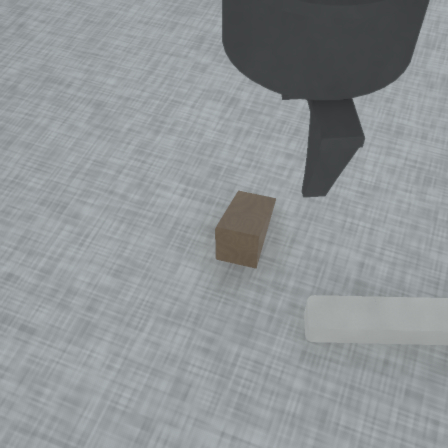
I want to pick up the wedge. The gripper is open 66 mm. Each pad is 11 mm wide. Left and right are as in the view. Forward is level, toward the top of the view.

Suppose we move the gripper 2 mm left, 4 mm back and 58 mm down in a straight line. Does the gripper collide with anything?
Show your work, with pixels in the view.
Path of the gripper's tip: (301, 142) to (288, 216)
Height above the table: 94 mm to 37 mm
Nothing is in the way.
Answer: No.
